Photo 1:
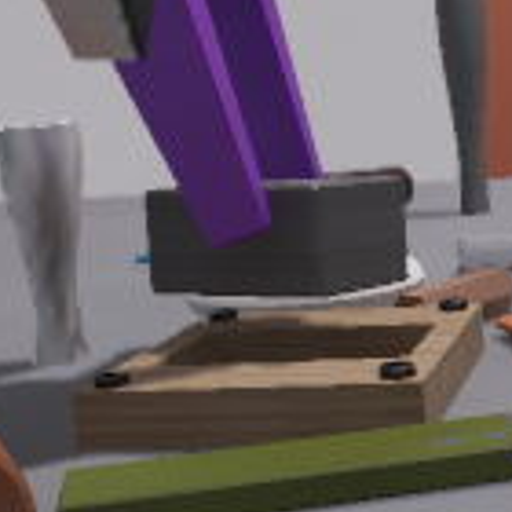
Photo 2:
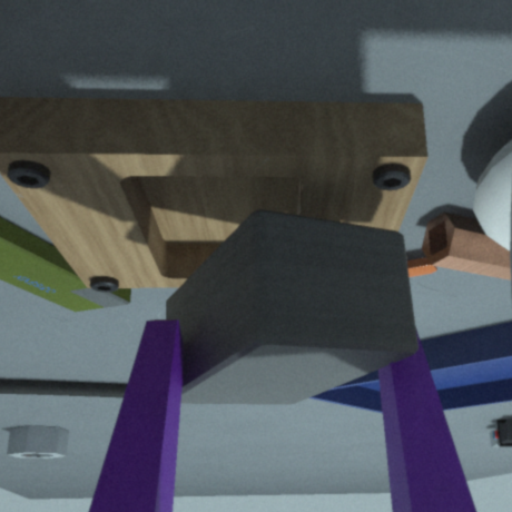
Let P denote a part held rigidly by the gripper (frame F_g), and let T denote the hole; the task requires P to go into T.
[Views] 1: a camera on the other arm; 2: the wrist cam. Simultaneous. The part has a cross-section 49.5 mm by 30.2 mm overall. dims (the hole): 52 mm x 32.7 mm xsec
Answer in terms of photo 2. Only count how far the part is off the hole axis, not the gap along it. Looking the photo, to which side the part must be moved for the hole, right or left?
Left
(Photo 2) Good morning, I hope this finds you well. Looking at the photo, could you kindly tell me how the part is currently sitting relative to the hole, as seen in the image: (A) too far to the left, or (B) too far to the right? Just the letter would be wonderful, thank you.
B
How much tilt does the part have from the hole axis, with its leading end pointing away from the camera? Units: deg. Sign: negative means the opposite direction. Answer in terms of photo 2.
0
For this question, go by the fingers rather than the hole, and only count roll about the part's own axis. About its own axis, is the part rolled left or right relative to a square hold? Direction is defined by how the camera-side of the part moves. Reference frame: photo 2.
right
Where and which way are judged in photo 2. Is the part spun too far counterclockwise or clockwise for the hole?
Clockwise
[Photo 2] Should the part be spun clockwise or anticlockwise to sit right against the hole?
anticlockwise
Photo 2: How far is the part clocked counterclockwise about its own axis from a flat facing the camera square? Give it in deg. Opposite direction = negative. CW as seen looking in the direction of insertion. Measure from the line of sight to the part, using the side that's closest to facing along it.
-26
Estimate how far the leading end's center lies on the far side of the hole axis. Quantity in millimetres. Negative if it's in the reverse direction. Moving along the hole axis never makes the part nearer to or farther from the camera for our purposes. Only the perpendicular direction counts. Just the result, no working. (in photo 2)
-7.4
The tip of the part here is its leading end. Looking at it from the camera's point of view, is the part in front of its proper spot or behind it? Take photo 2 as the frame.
front
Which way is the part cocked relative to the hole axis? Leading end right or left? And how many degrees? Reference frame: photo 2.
3 degrees left
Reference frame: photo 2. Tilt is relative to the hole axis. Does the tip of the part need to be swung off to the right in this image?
Yes.
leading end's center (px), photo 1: [278, 287]
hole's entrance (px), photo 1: [299, 344]
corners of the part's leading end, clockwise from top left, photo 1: [152, 293], [244, 277], [407, 281], [320, 299]
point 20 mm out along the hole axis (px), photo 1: [291, 248]
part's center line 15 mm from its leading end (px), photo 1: [274, 217]
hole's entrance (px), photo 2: [221, 236]
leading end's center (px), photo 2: [274, 268]
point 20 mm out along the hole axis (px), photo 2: [218, 326]
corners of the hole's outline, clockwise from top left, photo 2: [116, 175], [302, 176], [295, 278], [162, 278]
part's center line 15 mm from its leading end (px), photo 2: [278, 341]
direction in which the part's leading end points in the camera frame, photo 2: [-0.08, -0.93, 0.35]
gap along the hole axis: 10.2 mm
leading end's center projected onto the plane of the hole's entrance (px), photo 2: [274, 222]
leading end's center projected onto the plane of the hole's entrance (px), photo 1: [283, 334]
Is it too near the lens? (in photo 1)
No
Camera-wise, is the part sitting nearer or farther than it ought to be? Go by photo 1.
farther
